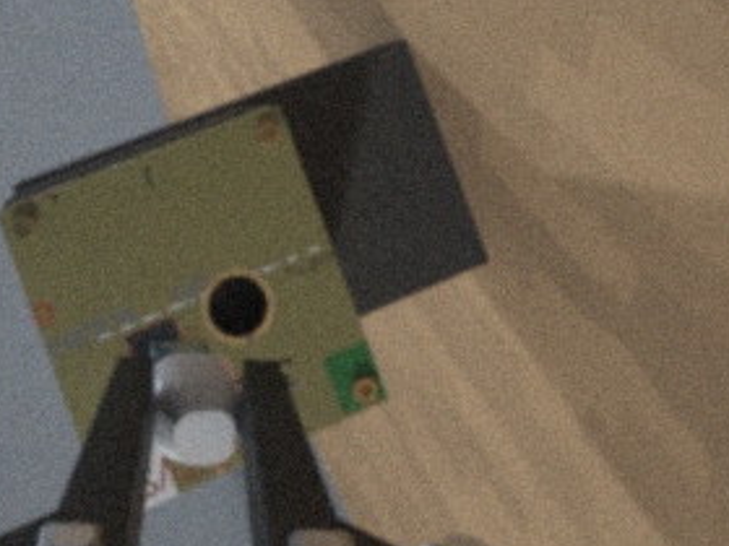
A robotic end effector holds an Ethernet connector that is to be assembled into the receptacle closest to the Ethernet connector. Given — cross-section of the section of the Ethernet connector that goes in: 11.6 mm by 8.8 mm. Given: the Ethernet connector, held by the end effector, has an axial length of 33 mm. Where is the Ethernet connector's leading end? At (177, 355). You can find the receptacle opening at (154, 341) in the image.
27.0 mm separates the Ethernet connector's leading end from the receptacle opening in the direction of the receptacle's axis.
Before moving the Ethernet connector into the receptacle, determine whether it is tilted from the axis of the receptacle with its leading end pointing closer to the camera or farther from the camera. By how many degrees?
8° closer
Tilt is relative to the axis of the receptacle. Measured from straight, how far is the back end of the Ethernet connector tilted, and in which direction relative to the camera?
8°, away from the camera
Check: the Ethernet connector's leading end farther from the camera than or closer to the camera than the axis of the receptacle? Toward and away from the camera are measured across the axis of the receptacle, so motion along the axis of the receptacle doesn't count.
closer
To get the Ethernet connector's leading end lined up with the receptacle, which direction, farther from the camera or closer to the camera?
farther
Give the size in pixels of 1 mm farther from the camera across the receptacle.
4.0
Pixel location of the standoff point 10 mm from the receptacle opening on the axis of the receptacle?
(158, 353)
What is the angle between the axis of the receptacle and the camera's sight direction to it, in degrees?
17
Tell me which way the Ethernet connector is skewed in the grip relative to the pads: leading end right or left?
left
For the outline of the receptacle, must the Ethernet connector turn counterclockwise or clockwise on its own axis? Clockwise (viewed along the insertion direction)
counterclockwise
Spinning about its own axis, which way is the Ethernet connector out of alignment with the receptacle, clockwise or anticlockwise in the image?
It's out clockwise.
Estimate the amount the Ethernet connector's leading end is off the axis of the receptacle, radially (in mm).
5
